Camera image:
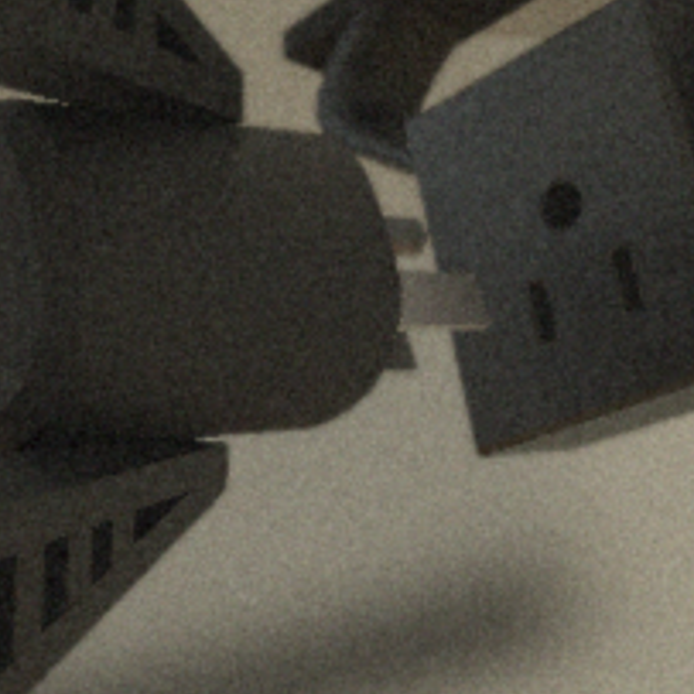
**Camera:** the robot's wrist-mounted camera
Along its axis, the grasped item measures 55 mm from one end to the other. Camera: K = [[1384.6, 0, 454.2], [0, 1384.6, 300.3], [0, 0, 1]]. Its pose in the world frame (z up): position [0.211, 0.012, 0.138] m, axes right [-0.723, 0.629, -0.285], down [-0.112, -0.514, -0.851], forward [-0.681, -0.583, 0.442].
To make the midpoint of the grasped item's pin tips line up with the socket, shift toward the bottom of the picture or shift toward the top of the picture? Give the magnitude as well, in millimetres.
up, 4.5 mm
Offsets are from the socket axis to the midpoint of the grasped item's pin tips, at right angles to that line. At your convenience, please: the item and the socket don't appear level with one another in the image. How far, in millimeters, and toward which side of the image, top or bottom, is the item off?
Toward the bottom, 4.5 mm
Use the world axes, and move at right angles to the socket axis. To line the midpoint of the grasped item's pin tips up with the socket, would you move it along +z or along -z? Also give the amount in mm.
-z, 2.4 mm
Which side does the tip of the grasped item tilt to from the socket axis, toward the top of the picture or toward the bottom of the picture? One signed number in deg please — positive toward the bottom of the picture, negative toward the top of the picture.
-1
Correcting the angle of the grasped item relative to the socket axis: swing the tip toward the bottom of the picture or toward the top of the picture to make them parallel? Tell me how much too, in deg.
down, 1°
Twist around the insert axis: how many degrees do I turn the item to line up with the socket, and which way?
7°, clockwise
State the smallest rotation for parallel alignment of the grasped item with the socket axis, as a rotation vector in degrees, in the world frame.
[0, 0, 2]
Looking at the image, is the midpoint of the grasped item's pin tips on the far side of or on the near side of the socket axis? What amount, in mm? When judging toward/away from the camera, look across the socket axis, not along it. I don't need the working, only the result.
far side, 10.9 mm
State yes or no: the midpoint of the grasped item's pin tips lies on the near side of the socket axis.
no
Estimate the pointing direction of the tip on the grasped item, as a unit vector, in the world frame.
[-0.99, 0.03, 0.11]
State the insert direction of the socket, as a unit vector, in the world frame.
[-0.99, 0.00, 0.10]
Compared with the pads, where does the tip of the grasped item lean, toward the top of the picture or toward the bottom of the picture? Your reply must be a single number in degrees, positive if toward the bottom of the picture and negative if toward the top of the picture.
-1
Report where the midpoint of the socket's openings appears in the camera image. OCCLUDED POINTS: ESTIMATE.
(571, 253)
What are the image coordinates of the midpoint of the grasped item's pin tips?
(430, 284)
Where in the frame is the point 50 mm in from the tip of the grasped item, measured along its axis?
(25, 276)
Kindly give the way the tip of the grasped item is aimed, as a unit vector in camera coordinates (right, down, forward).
[0.71, 0.00, 0.70]
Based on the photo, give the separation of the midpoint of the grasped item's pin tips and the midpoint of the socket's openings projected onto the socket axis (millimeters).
11.7 mm
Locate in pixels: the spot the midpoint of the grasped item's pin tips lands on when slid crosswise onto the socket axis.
(504, 248)
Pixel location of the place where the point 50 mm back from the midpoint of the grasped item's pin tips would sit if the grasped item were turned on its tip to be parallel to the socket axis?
(32, 265)
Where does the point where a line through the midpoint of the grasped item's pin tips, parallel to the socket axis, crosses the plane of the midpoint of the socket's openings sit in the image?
(499, 287)
